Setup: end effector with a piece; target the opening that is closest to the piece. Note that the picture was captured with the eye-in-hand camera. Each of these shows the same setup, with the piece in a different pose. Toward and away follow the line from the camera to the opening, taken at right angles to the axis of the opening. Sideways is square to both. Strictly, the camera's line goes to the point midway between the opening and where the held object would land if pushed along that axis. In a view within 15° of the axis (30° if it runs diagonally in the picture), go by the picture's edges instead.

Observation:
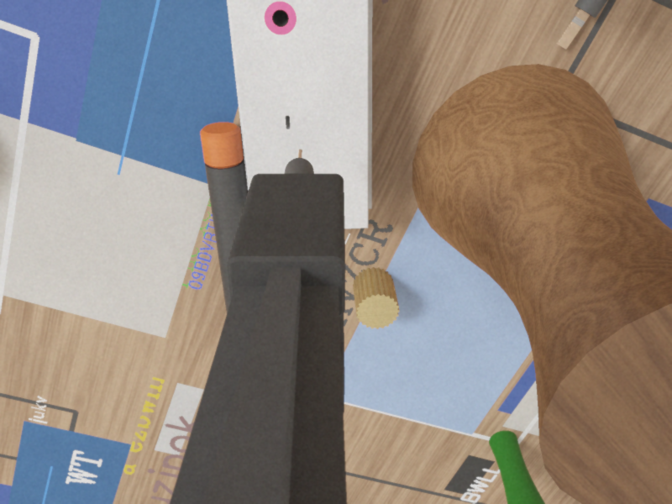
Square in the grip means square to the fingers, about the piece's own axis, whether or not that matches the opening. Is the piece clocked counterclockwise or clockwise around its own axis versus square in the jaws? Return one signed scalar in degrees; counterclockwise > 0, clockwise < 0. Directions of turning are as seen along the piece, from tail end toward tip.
-7.3
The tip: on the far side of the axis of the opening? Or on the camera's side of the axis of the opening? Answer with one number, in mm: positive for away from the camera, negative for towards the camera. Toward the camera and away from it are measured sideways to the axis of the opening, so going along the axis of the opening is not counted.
-0.7
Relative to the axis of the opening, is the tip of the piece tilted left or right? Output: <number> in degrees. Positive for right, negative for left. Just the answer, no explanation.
0.2
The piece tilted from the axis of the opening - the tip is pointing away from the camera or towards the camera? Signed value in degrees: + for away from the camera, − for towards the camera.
2.3
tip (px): (299, 156)
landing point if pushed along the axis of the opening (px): (300, 120)
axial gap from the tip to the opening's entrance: 27.5 mm

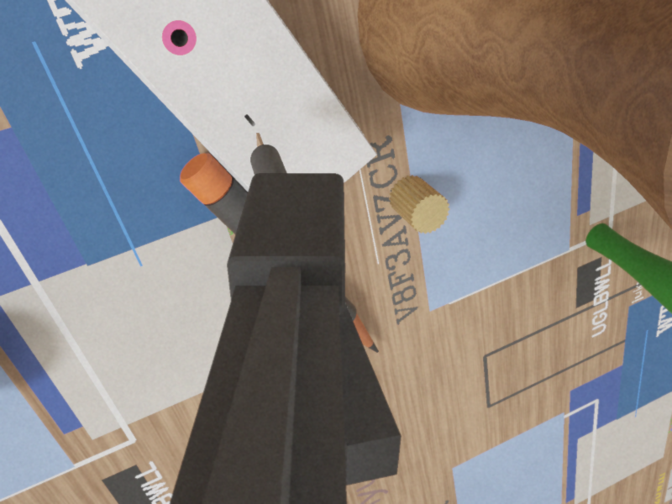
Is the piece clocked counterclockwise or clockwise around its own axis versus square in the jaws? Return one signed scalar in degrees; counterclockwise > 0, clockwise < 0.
-0.2
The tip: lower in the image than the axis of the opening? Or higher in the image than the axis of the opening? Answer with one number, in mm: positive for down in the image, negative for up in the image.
-3.0
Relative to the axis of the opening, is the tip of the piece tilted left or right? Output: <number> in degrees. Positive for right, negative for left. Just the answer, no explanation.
7.4
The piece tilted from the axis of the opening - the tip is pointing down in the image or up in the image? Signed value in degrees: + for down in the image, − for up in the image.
-2.8
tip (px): (258, 139)
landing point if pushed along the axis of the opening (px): (236, 111)
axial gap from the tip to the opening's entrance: 23.5 mm

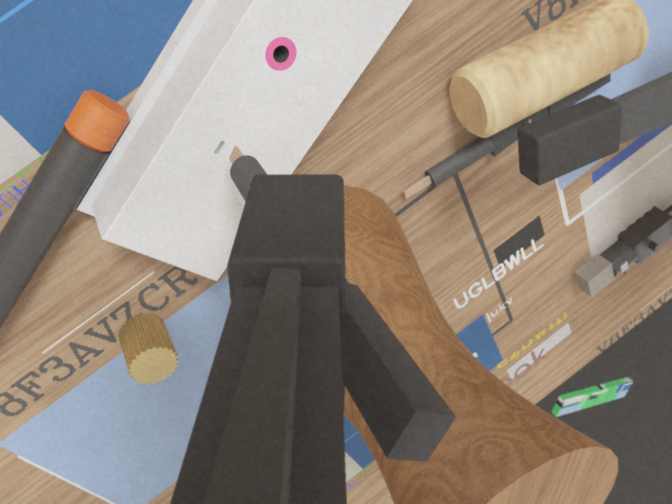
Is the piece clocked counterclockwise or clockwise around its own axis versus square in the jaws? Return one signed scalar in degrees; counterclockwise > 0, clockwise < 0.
-28.5
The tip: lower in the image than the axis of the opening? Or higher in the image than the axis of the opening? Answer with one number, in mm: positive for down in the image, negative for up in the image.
-3.5
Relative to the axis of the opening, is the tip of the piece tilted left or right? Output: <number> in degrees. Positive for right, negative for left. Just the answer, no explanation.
4.6
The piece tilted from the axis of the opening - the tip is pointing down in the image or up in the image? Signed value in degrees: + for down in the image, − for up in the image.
4.3
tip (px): (233, 152)
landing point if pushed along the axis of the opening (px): (219, 135)
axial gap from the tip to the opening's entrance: 11.3 mm

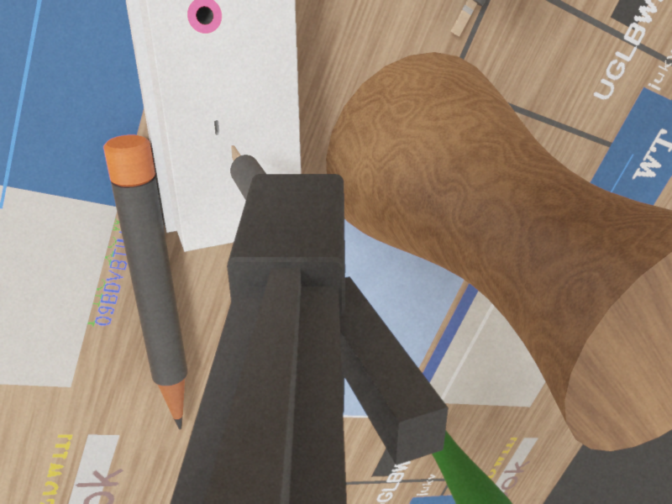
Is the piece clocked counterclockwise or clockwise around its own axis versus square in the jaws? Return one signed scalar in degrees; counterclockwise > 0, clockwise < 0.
0.0
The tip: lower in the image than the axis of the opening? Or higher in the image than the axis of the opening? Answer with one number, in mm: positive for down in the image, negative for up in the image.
0.0
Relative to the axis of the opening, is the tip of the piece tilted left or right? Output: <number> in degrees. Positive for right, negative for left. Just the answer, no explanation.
0.0
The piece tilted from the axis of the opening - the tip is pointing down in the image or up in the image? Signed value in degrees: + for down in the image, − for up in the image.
0.0
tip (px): (233, 152)
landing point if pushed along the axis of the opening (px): (216, 127)
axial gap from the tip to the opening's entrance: 19.4 mm

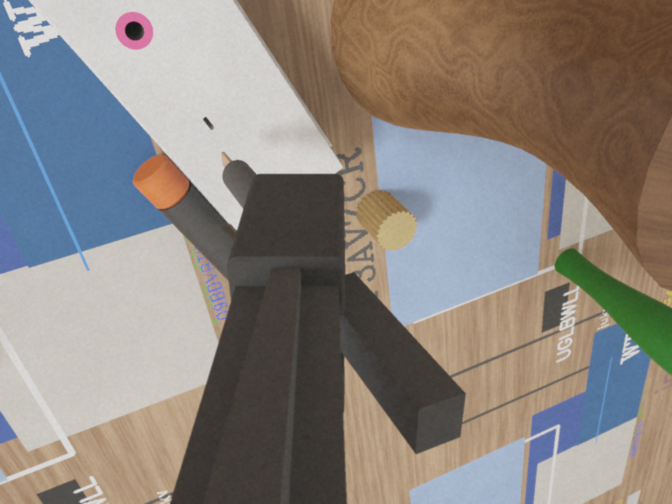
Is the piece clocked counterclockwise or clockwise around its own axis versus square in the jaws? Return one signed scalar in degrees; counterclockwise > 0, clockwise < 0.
0.0
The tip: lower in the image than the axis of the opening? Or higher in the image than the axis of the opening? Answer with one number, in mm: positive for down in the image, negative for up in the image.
3.4
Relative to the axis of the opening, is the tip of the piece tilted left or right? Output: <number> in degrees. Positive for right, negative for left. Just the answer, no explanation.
-2.4
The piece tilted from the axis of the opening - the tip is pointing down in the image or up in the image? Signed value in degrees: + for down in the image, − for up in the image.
2.3
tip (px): (223, 158)
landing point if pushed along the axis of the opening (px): (209, 135)
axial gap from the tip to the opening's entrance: 16.9 mm

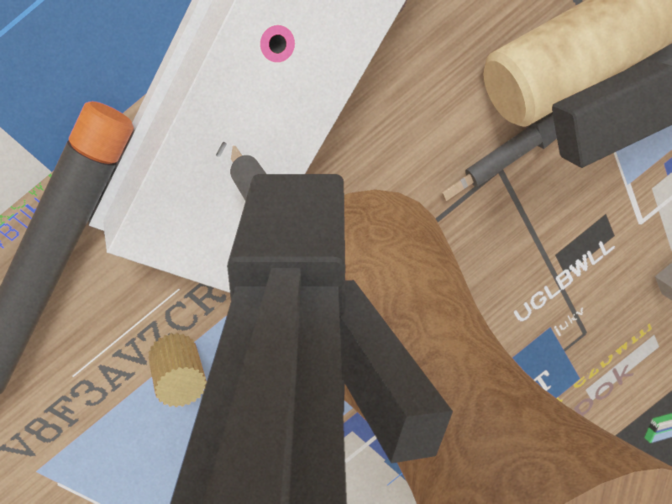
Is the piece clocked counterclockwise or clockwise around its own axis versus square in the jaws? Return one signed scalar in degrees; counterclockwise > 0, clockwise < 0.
-13.0
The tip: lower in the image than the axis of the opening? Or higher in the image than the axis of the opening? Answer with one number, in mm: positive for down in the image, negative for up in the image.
0.4
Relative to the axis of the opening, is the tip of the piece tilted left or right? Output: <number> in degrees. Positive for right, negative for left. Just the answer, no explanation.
-0.6
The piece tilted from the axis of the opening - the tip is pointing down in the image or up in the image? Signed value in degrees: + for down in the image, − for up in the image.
-1.1
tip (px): (233, 152)
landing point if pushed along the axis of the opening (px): (231, 149)
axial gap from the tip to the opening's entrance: 2.4 mm

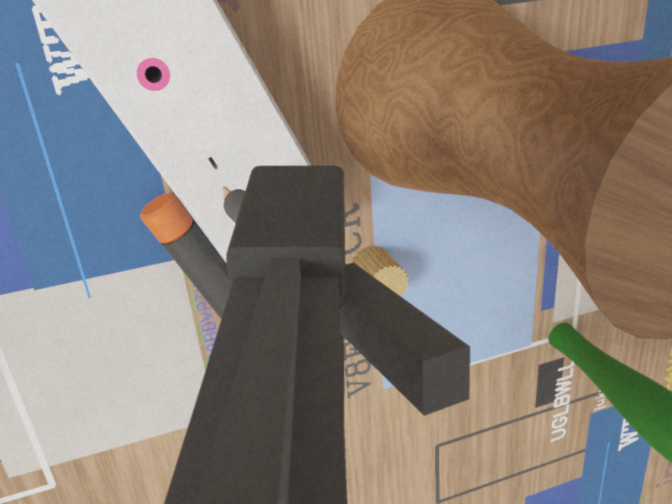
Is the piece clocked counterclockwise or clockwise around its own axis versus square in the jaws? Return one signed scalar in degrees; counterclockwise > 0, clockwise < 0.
-0.8
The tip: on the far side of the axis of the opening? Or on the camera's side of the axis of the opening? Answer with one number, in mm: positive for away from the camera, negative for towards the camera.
0.2
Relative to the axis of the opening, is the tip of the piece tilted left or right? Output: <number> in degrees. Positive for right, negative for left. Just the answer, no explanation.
-7.8
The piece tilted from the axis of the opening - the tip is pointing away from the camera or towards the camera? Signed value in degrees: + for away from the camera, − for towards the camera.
2.4
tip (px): (224, 193)
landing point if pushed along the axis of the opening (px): (210, 165)
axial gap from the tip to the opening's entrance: 25.8 mm

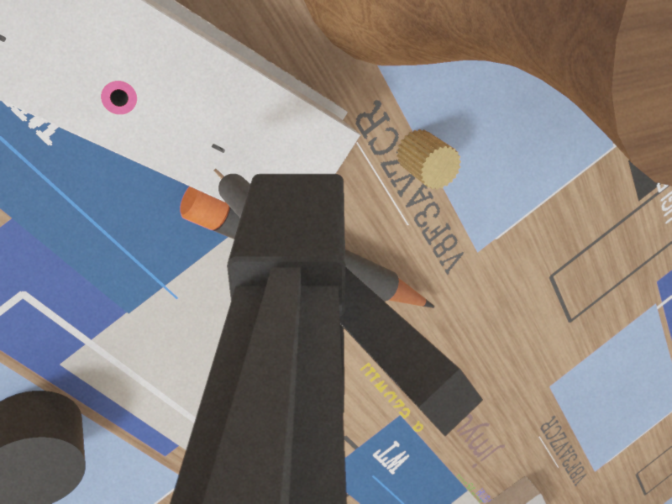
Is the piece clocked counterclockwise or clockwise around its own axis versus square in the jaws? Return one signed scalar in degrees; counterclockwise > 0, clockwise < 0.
31.6
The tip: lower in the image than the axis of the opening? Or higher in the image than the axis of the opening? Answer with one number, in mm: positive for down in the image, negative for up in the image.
-1.0
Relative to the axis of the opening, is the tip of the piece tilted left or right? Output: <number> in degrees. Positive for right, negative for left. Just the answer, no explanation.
-3.9
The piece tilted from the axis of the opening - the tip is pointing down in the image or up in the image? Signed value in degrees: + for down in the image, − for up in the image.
5.3
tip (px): (218, 174)
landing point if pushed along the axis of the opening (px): (202, 147)
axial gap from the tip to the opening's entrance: 20.0 mm
